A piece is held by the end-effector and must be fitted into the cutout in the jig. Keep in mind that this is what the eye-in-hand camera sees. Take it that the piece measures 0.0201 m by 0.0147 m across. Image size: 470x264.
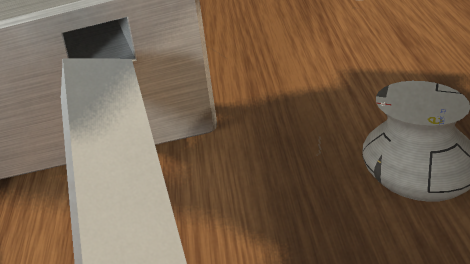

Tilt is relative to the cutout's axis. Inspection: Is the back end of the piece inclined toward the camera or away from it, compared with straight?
The back end is inclined 7° away from the camera.
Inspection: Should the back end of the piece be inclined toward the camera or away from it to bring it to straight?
The back end should be inclined 7° toward the camera.
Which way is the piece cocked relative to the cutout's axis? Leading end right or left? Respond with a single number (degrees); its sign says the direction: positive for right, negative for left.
5
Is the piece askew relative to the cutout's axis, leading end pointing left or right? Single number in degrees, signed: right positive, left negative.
5
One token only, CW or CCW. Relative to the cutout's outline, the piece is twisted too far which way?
CW
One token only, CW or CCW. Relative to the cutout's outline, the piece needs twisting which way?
CCW
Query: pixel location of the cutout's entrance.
(99, 46)
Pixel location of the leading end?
(95, 78)
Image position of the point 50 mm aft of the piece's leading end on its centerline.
(118, 215)
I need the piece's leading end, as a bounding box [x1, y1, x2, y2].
[60, 58, 131, 97]
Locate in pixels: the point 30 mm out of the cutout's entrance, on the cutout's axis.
(116, 95)
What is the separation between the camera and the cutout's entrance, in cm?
19.0 cm
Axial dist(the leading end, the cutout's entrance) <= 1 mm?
No
